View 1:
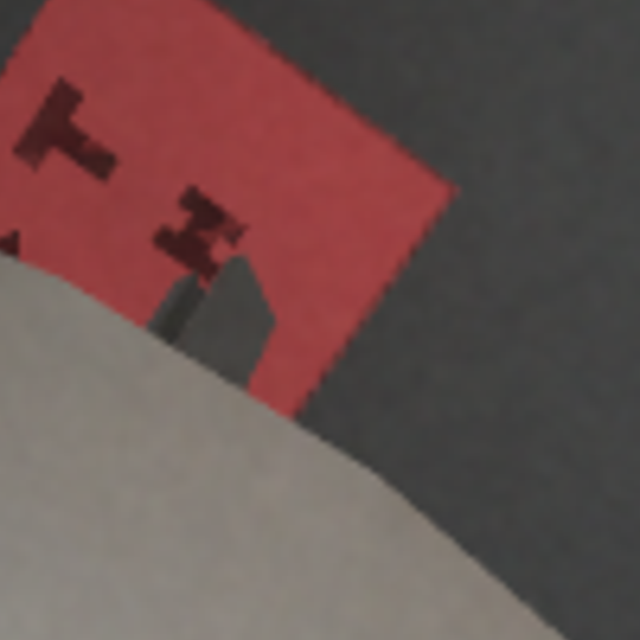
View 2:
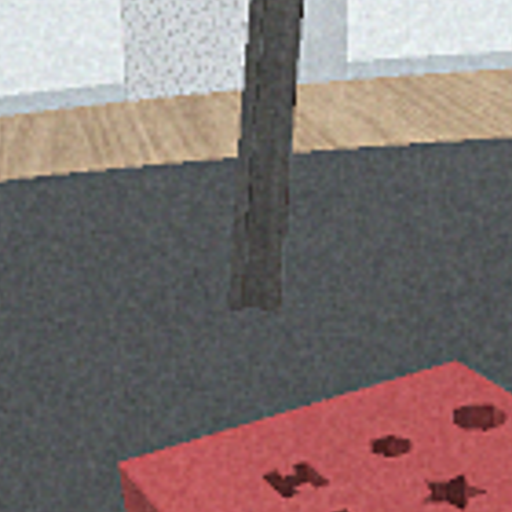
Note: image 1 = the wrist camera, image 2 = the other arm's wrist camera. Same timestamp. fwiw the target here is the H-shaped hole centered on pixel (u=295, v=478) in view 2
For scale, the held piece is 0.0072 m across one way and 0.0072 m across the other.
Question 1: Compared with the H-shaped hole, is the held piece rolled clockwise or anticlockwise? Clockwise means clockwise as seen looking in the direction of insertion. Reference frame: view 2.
clockwise

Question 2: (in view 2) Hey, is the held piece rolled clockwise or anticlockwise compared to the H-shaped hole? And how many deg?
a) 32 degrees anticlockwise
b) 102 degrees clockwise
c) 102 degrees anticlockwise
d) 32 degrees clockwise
d

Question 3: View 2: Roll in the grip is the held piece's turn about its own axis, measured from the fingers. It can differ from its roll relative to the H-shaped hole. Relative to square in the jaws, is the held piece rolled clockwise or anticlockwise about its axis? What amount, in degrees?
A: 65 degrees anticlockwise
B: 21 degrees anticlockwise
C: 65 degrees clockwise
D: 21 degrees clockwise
B

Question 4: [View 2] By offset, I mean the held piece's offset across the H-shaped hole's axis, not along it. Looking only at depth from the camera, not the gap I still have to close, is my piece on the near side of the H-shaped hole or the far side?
It's on the far side.

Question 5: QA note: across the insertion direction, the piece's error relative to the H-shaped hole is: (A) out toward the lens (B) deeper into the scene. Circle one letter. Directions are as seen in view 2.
B

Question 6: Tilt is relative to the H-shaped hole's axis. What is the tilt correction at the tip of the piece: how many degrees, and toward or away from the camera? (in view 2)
11° away from the camera

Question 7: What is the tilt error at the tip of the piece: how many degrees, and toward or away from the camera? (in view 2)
11° toward the camera

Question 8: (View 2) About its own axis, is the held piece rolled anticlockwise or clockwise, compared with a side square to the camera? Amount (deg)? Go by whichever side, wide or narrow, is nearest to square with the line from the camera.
Unclear from this view: probably between 20 degrees clockwise and 15 degrees anticlockwise. I'd look again from closer, or from another side.

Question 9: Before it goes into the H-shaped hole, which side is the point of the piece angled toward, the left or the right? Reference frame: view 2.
It's angled toward the left.
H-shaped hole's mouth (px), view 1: (198, 235)
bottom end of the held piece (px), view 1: (227, 299)
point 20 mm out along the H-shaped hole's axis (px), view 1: (159, 241)
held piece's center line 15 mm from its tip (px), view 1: (198, 351)
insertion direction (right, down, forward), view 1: [-0.01, -0.26, 0.97]
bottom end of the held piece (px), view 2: (255, 306)
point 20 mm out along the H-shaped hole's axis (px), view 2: (287, 356)
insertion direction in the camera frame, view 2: [-0.02, 0.91, 0.40]
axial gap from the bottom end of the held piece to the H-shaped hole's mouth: 24.7 mm
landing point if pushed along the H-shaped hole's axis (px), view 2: (266, 453)
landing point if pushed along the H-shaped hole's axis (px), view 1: (266, 282)

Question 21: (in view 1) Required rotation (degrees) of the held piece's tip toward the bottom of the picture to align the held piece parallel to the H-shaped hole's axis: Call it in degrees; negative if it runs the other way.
13

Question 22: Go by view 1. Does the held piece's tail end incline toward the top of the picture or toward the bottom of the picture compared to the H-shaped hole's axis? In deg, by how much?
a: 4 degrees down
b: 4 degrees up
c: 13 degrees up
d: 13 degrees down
d
